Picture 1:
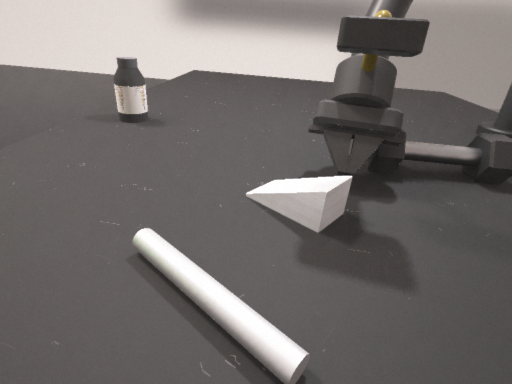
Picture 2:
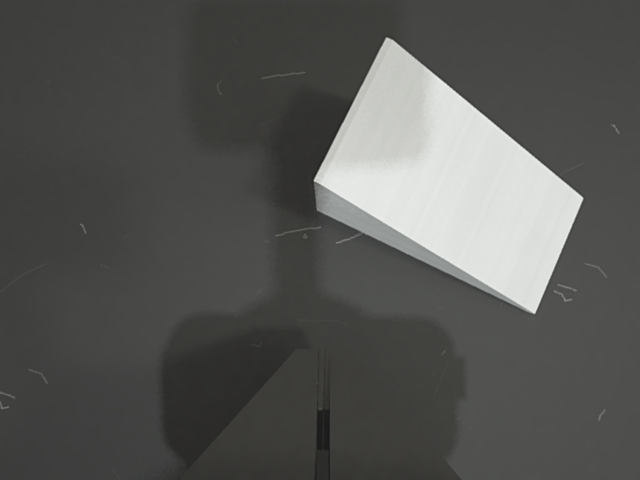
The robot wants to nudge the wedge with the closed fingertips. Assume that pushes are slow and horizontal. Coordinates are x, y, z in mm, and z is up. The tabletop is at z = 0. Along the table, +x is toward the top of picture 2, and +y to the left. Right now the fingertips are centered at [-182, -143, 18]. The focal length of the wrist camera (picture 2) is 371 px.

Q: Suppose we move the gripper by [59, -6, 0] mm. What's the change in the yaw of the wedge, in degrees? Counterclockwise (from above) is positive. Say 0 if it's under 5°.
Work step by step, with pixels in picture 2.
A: The push goes from [323, 368] to [342, 186].
In picture 2, it goes mostly up.
The center of mass is at [426, 181]. Projected to the push's height, it's at [430, 177].
The push's line passes left of the center of mass.
Pushing up, left of the center of mass, turns it clockwise.
Answer: -19
